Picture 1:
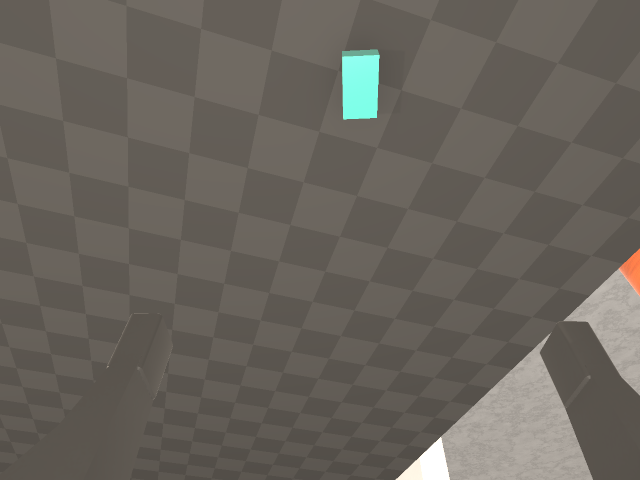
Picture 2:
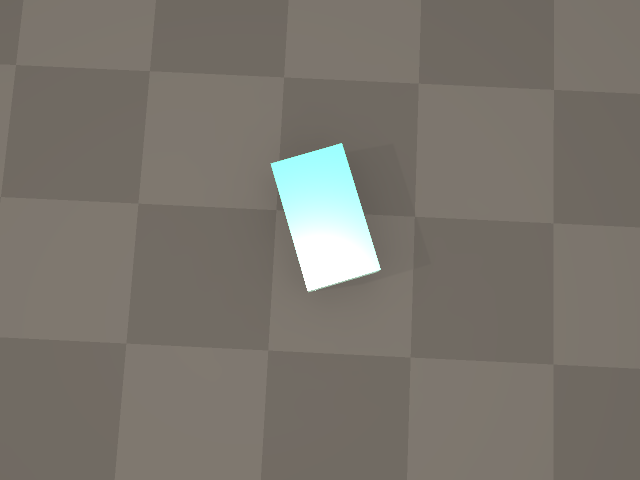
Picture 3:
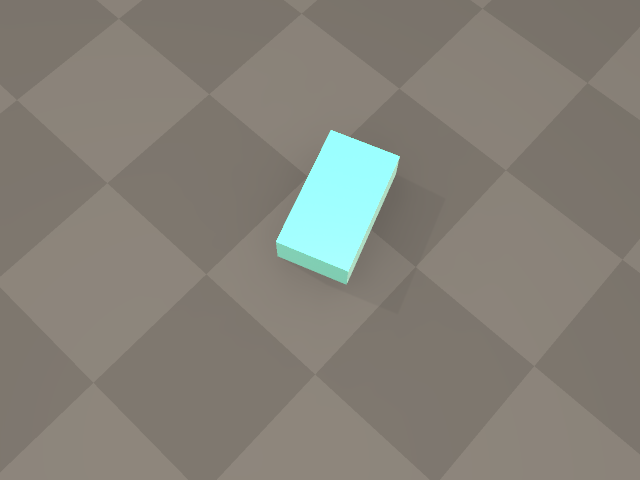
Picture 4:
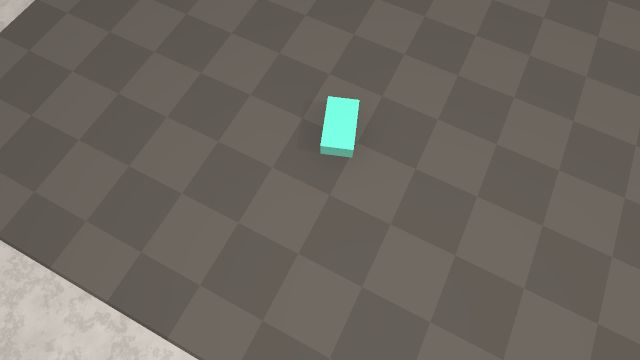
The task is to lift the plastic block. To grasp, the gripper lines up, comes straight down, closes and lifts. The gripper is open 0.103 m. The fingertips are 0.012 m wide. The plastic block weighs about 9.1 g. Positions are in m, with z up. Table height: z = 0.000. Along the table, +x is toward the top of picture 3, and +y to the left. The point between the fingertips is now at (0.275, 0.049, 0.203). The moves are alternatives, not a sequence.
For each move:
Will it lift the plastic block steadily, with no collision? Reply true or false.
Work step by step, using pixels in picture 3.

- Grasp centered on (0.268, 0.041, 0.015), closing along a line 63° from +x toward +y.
Open fingertips: (181, 118) and (504, 268)
Their height above the table: 0.015 m
Way in: clear.
Between the pads: nothing. They close 0.003 m short of it.
Answer: false

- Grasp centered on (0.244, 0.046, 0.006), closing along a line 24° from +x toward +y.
Open fingertips: (251, 135) and (396, 452)
Their height above the table: 0.006 m
Way in: clear.
The fingers overlap it by 0.006 m from their tips.
They meet a corner or a slope.
That's too steep for friction to hold.
Answer: false

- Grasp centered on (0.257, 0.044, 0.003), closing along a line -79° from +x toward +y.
Open fingertips: (149, 275) and (493, 212)
Their height above the table: 0.003 m
Way in: clear.
The fingers overlap it by 0.008 m from their tips.
Width at the pads: 0.031 m
Once gripped, the pads press on it about 10° from head-on.
Weight: about 9.1 g
Center of mass: (338, 206), 0.011 m horizontally from the middle of where it's gripped
The pads can hold that.
Answer: true

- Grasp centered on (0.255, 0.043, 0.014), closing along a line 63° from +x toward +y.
Open fingertips: (171, 161) and (500, 317)
Their height above the table: 0.014 m
Way in: clear.
Between the pads: nothing. They close 0.003 m short of it.
Answer: false

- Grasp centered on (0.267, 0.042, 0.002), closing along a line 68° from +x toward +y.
Open fingertips: (176, 156) and (495, 275)
Their height above the table: 0.002 m
Way in: clear.
The fingers overlap it by 0.009 m from their tips.
Width at the pads: 0.021 m
Once gripped, the pads press on it head-on.
Weight: about 9.1 g
Center of mass: (338, 206), 0.002 m horizontally from the middle of where it's gripped
The pads can hold that.
Answer: true

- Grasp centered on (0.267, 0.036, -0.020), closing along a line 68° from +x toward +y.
Open fingertips: (204, 186) and (497, 297)
Their height above the table: -0.020 m
Way in: a finger hits the table at (509, 298).
Answer: false
